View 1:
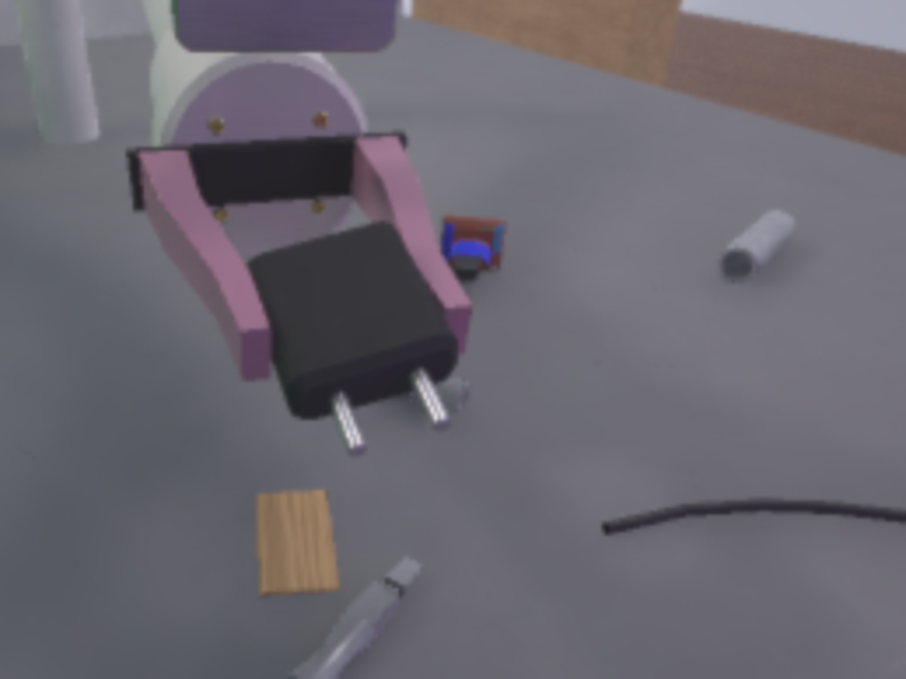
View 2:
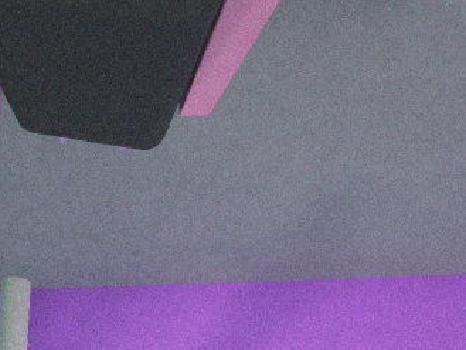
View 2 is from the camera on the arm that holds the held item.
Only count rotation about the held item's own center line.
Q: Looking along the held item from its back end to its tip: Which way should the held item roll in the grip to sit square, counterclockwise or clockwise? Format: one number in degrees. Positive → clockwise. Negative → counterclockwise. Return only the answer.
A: -10

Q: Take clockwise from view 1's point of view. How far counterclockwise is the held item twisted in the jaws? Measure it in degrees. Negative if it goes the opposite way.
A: 10

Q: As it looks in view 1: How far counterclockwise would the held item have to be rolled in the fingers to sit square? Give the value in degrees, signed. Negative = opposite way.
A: -10
